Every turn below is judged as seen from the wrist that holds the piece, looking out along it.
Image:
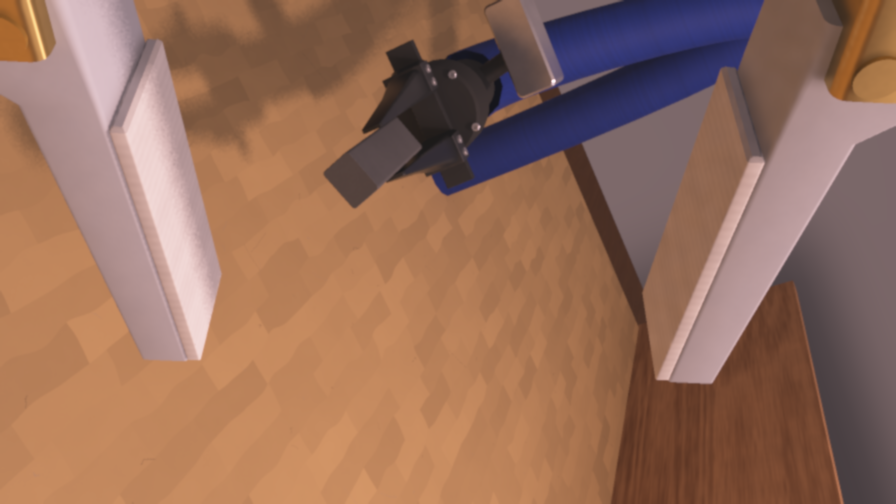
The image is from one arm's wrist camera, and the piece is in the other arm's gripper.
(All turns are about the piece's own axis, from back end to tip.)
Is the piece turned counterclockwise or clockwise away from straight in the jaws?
clockwise

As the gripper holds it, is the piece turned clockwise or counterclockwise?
clockwise
